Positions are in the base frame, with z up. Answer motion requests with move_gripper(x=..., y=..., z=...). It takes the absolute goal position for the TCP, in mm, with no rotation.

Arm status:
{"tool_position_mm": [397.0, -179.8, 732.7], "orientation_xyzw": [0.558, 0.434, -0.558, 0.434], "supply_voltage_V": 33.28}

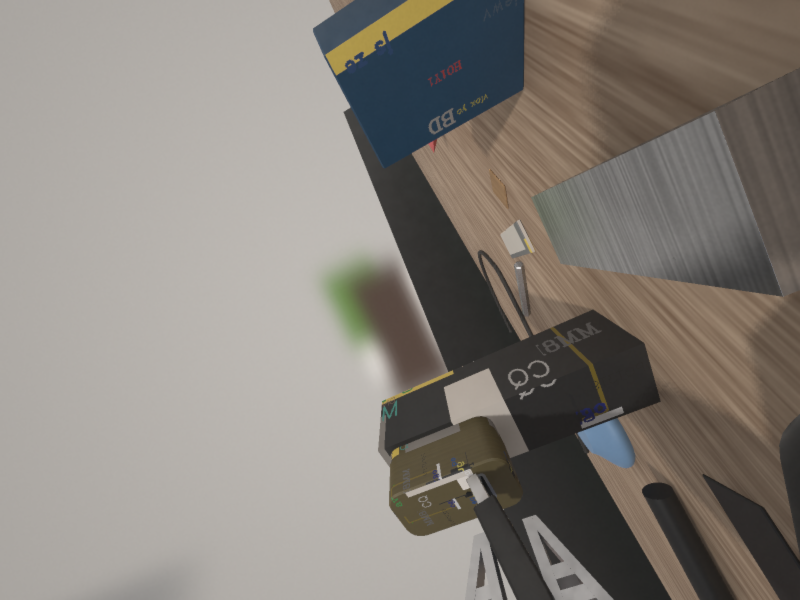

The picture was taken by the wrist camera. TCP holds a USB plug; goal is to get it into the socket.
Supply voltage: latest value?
33.28 V
